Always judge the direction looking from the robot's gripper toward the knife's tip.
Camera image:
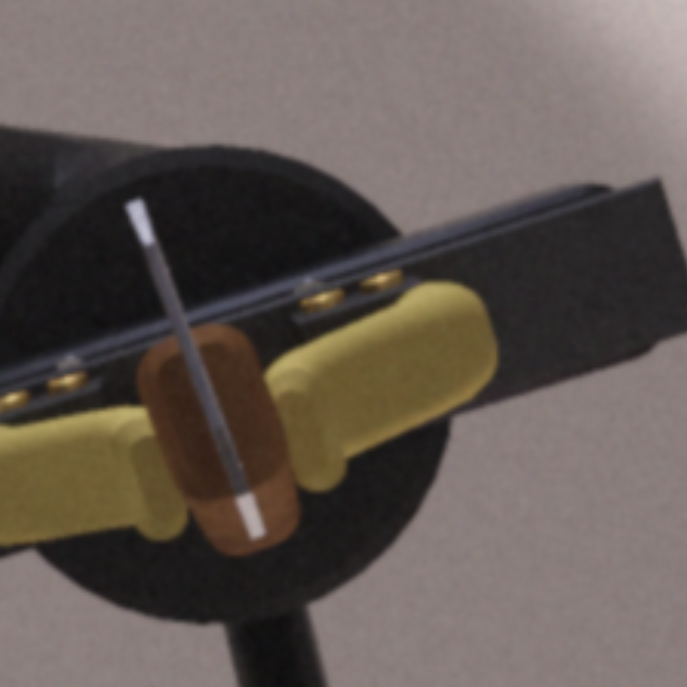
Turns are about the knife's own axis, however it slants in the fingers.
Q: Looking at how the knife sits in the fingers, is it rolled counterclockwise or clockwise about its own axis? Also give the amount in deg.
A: 3° clockwise
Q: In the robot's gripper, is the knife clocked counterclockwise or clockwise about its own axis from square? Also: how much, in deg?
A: 3° clockwise
